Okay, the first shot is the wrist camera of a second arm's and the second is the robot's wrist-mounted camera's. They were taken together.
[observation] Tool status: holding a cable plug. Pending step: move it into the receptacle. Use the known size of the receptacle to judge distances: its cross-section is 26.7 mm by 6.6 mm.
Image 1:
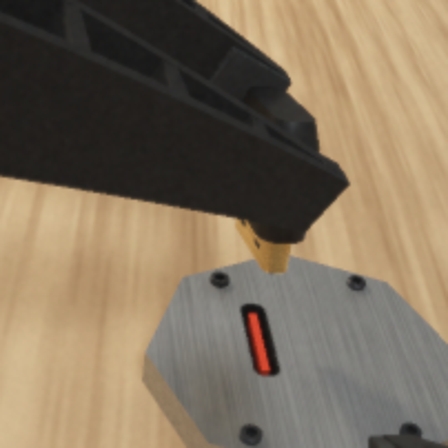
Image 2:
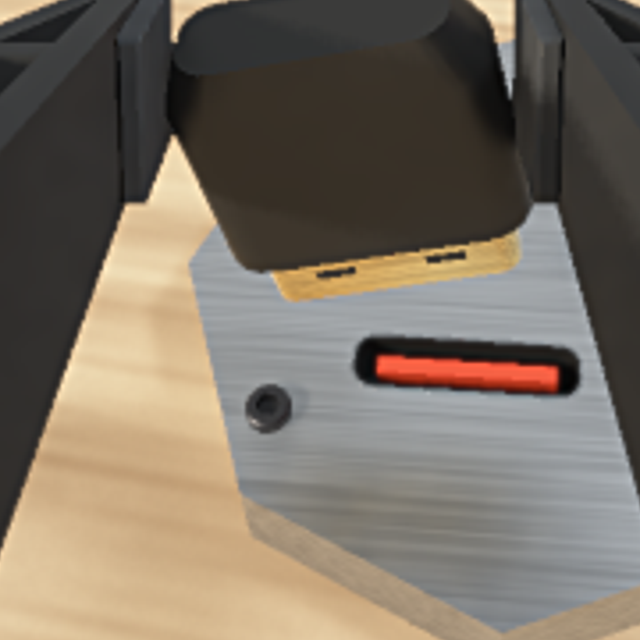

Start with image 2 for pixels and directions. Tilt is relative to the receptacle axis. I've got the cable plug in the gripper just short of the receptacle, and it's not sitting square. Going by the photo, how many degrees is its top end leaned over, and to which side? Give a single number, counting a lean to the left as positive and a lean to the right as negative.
10°
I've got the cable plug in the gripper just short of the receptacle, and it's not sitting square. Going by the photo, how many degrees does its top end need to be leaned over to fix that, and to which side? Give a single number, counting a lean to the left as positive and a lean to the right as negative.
-10°
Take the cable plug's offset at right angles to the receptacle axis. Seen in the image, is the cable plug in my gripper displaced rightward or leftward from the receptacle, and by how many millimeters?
Leftward, 7 mm
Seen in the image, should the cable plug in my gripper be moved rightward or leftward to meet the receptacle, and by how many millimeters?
Rightward, 7 mm
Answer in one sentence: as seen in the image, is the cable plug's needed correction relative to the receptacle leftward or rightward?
Its needed correction is rightward.
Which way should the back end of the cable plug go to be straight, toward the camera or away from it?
Toward the camera, by 2°.
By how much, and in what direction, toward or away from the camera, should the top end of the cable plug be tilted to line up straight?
2° toward the camera
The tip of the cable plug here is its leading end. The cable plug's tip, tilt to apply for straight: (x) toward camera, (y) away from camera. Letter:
y
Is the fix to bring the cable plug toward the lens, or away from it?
Away from the lens, 2 mm.
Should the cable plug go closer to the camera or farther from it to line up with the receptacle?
Farther
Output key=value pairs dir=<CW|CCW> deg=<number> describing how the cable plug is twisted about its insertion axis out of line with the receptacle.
dir=CCW deg=6
